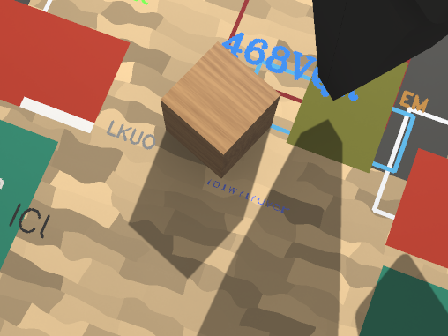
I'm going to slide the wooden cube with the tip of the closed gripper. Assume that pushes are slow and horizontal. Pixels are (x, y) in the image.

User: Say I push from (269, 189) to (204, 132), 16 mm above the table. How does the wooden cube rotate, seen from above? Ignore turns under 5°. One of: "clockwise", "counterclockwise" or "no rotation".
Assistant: clockwise
